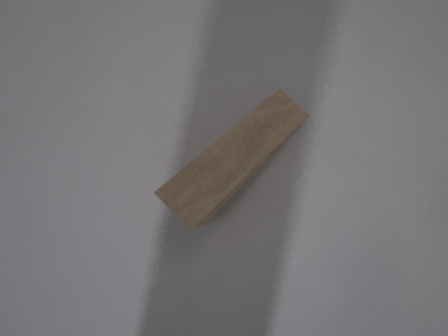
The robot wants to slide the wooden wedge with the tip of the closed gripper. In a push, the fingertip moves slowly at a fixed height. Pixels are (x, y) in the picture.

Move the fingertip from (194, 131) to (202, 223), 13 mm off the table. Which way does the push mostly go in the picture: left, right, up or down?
down

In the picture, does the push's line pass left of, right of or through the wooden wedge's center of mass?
Left of it

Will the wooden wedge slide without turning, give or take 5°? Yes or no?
No
